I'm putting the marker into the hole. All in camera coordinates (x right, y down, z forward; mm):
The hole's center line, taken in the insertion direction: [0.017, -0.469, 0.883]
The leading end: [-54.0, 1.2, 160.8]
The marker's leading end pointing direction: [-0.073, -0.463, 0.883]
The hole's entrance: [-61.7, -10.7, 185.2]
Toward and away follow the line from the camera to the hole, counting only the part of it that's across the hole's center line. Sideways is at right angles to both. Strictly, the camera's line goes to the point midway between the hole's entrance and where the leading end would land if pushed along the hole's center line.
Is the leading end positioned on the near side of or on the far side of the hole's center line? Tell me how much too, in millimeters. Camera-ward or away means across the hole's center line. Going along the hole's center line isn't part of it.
5.7 mm to the near side

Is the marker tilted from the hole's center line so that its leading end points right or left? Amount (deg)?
4° left

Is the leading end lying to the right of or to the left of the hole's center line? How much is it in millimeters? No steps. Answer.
5.9 mm right

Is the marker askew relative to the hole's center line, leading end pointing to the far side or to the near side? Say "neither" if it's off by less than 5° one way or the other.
neither
